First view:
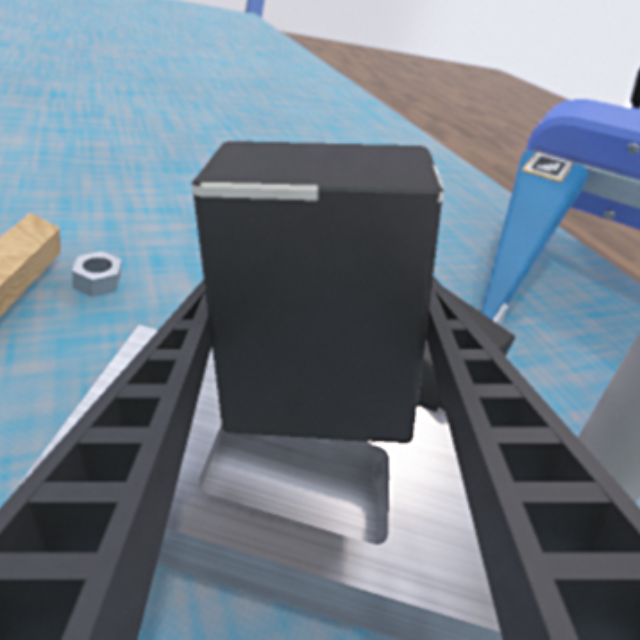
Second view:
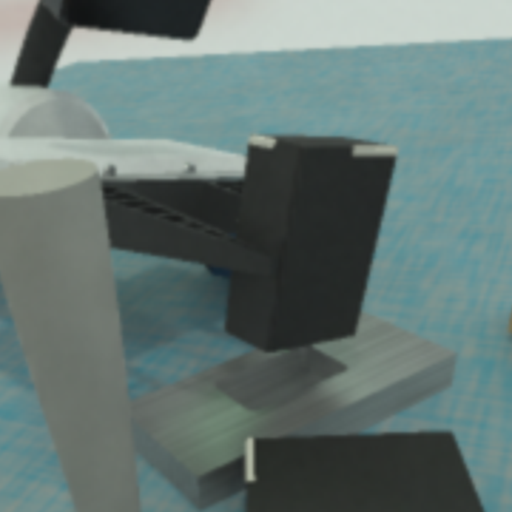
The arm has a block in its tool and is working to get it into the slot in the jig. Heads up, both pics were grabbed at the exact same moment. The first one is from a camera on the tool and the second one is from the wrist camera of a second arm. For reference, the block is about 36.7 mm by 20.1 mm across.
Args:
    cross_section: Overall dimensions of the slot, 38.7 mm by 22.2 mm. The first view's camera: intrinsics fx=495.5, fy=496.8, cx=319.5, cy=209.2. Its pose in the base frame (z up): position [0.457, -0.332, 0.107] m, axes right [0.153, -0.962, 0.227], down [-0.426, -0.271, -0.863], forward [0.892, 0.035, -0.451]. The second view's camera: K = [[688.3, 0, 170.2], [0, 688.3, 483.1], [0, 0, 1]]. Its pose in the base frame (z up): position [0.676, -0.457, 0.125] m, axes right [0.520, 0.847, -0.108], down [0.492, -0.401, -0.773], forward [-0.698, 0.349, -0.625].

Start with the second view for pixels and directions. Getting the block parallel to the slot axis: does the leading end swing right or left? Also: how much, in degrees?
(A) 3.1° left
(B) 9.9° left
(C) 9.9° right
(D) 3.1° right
C
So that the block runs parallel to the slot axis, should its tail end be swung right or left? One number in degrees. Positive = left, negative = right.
9.9
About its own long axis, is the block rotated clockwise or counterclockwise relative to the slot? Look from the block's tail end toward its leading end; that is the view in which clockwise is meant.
Counterclockwise
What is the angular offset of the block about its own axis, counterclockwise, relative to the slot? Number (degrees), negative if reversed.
4.4
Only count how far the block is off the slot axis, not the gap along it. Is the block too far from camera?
No
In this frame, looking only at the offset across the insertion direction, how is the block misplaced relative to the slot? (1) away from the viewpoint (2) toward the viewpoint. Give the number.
2
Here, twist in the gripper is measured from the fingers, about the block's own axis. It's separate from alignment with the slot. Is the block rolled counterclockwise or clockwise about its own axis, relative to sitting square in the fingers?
Clockwise
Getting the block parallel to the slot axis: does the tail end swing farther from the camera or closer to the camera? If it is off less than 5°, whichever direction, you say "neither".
Closer
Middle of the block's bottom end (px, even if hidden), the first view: (320, 398)
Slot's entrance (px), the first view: (301, 467)
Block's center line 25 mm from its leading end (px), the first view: (320, 297)
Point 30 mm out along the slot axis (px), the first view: (335, 364)
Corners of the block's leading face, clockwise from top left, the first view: (244, 360), (404, 369), (412, 444), (222, 432)
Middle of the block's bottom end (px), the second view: (290, 333)
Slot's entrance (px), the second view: (280, 375)
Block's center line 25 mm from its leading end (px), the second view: (306, 246)
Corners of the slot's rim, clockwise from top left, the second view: (209, 383), (305, 343), (352, 368), (252, 413)
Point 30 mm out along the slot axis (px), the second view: (279, 284)
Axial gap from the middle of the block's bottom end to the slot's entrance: 16.0 mm
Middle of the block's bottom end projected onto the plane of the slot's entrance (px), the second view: (290, 380)
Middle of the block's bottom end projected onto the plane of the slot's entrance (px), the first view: (303, 449)
